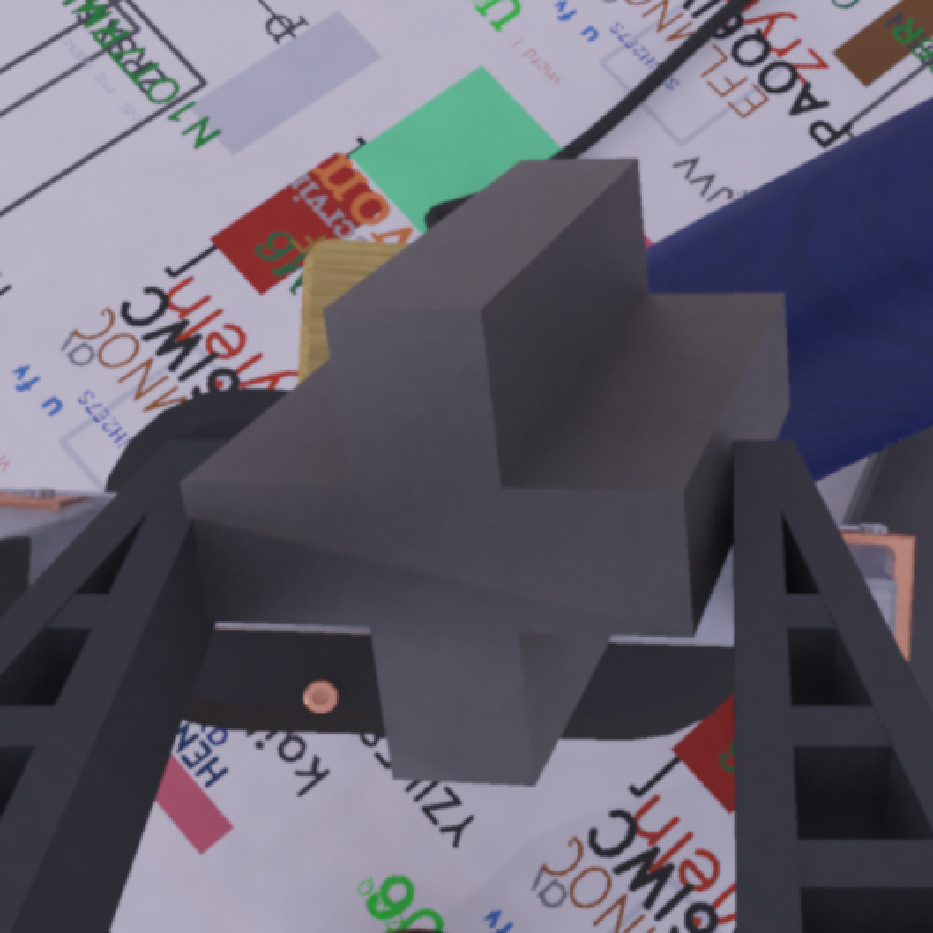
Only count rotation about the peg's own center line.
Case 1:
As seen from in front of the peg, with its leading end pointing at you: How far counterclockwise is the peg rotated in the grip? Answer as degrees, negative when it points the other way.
-3.4
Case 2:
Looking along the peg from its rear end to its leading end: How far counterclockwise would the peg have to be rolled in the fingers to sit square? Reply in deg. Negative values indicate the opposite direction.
-3.4
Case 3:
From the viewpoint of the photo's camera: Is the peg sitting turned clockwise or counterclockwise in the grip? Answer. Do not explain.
counterclockwise
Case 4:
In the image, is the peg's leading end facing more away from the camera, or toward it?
away
